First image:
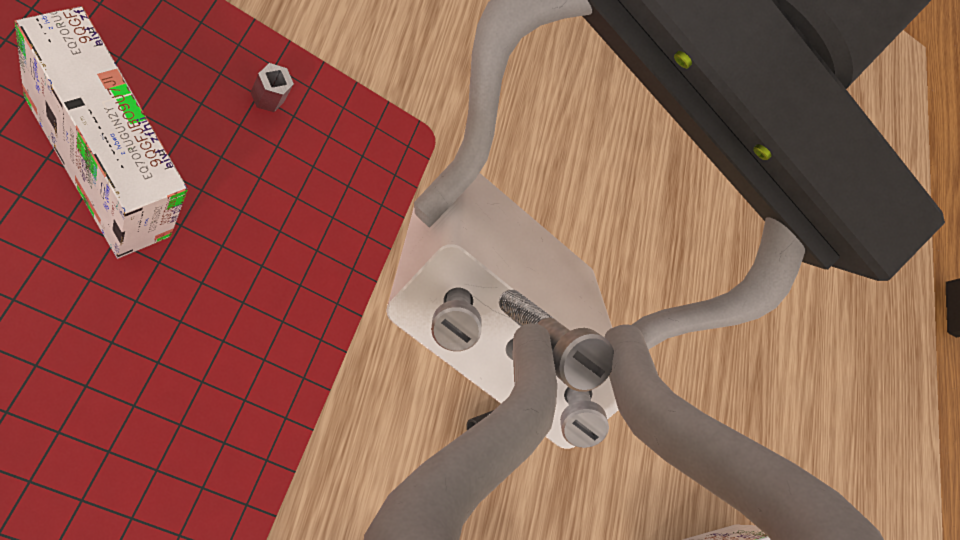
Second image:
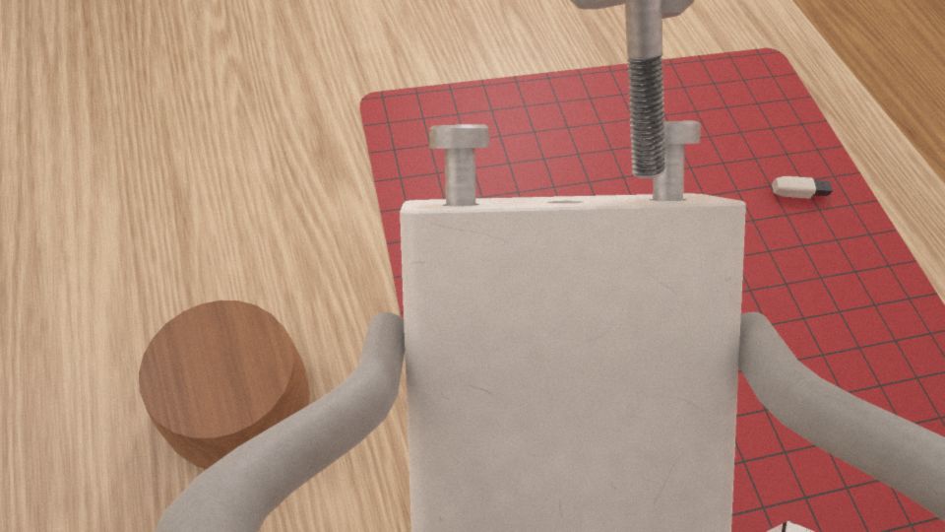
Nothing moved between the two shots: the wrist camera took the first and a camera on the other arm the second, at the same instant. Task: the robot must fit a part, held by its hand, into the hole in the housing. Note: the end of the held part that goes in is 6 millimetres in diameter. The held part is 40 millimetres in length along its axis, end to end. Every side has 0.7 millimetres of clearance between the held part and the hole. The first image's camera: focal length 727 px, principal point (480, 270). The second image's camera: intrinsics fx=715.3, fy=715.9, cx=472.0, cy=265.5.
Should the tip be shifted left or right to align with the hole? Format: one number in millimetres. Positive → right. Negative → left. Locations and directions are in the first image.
1.5
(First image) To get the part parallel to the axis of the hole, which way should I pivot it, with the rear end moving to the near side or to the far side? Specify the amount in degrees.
far side, 7 deg
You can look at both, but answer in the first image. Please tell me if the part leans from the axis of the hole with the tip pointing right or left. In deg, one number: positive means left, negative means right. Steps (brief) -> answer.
Tip at (509, 300)
30 mm back along its center line: (565, 345)
If it were straight, that would be at (514, 369)
The difference has a component of 52.1 px right
At about 5.07 px/mm, that's 52.1 / 5.07 = 10.3 mm
Its rear end leans asin(10.3 / 30) = 20° that way, so its tip points left
Final answer: 20
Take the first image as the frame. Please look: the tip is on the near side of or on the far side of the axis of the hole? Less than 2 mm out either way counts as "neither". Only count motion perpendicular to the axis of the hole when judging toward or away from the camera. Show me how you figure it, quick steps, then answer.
The first image: tip at (509, 300), hole at (520, 349)
The second image: tip at (648, 172), hole at (565, 202)
Let g be the gap along the axis, d the offset away from the first image's camera, and s the offset to the right in the first image
s ≈ -1.5 mm
In the first image it looks -11.5 mm out along the axis: 0.51 g + 0.86 d + 0.01 s = -11.5
In the second image it looks 5.3 mm out along the axis: 1.0 g + 0.04 d - 0.07 s = 5.3
Solving: g = 5.9 mm, d = -16.8 mm
Final answer: near side
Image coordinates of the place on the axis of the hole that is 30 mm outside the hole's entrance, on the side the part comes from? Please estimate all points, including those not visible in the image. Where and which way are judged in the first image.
(526, 420)
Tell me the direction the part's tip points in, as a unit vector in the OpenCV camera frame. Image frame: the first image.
[-0.33, -0.25, 0.91]
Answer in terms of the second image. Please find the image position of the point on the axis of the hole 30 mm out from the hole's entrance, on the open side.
(565, 43)
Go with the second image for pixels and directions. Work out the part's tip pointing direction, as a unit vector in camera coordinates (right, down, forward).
[0.15, 0.86, 0.49]
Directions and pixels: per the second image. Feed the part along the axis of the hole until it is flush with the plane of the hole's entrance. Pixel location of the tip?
(647, 204)
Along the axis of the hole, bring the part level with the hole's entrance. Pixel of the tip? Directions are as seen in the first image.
(509, 290)
